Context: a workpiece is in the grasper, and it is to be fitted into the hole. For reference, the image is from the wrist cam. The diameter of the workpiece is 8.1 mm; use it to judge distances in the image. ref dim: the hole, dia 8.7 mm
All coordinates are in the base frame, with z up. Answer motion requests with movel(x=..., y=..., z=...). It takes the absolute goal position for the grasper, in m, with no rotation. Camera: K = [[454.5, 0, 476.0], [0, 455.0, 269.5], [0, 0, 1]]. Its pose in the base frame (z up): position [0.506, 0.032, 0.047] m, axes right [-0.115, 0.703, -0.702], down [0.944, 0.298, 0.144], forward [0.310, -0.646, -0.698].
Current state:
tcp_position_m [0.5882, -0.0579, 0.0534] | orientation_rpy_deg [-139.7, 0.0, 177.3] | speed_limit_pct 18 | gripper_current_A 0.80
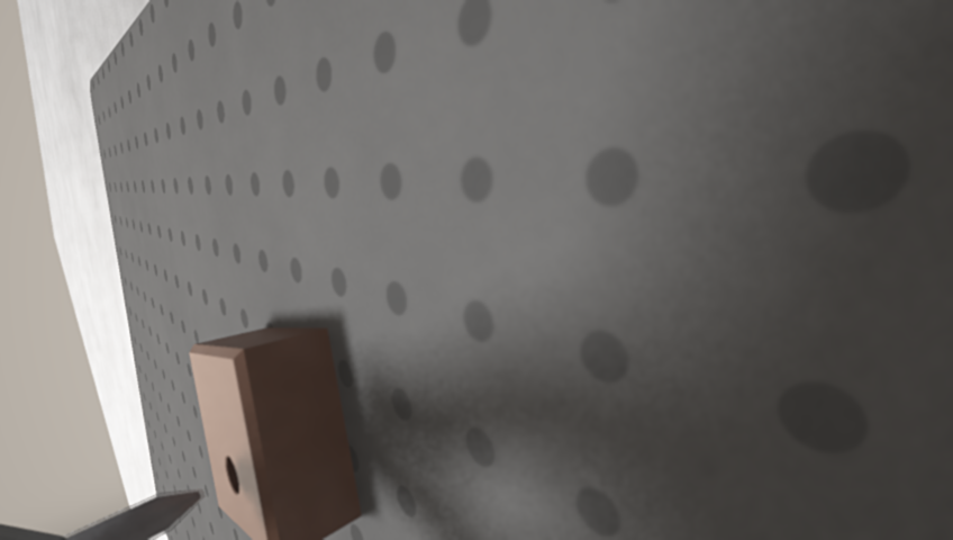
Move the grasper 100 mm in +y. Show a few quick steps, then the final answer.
Now at [0.5882, -0.0579, 0.0534]
Move by [0.0000, 0.1000, 0.0000]
x: 0.5882 + 0.0000 = 0.5882
y: -0.0579 + 0.1000 = 0.0421
z: 0.0534 + 0.0000 = 0.0534
Final answer: movel(x=0.5882, y=0.0421, z=0.0534)
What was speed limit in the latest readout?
18%
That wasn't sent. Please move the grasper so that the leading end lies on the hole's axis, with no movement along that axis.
movel(x=0.5880, y=-0.0592, z=0.0534)
